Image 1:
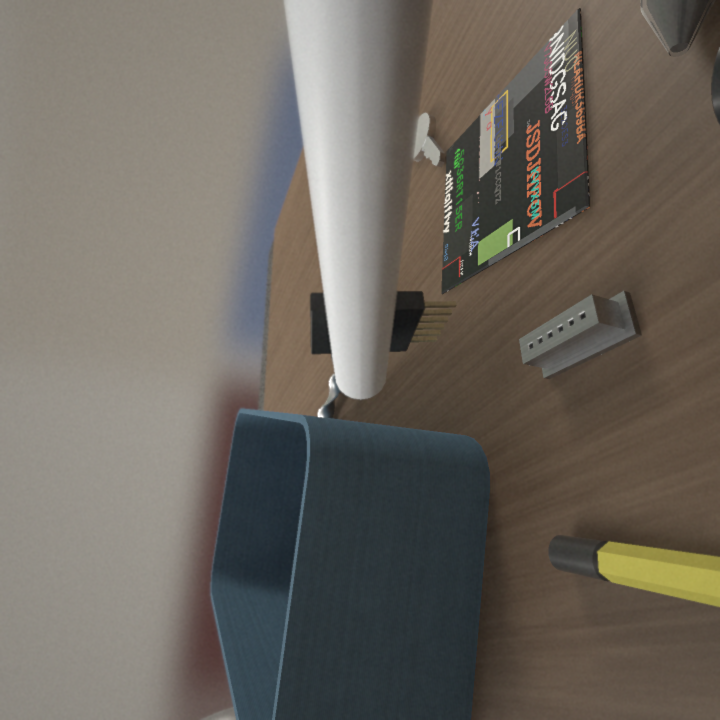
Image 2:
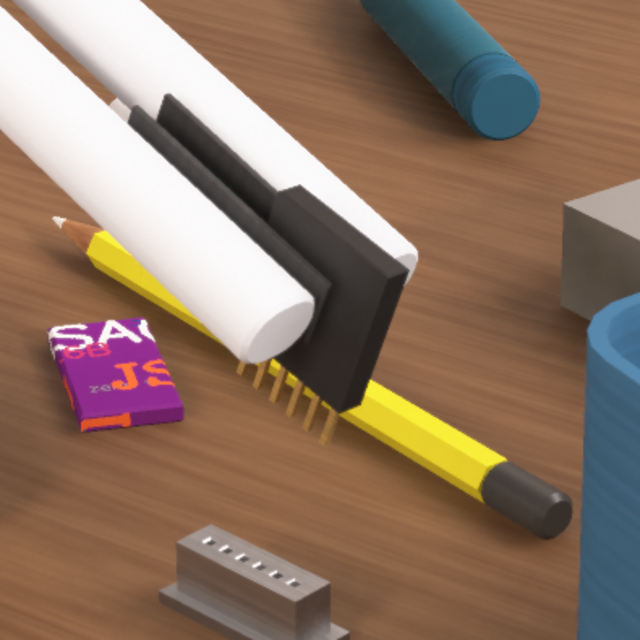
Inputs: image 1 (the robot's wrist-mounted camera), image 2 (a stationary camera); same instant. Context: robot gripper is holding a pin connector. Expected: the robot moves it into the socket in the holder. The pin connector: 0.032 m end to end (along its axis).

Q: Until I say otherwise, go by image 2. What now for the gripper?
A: Tilt the pin connector's tail end 16° left and 9° farther from the camera, pivoting on its leading end. Move the pin connector 5 mm left and 4 mm farther from the camera. Then guide it straight in.
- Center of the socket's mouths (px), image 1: [554, 331]
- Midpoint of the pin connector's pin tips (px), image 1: [445, 322]
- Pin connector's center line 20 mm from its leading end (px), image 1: [362, 324]
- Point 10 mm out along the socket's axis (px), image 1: [523, 324]
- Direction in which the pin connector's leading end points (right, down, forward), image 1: [0.99, -0.03, 0.12]
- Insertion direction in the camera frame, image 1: [0.92, 0.16, 0.36]
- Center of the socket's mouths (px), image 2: [252, 562]
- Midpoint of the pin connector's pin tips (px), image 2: [282, 407]
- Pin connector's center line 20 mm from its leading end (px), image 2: [319, 298]
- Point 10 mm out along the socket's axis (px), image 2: [251, 503]
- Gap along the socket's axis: 28 mm
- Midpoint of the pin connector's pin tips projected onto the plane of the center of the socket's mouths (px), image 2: [284, 575]
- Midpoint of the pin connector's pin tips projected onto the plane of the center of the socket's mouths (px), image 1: [537, 343]
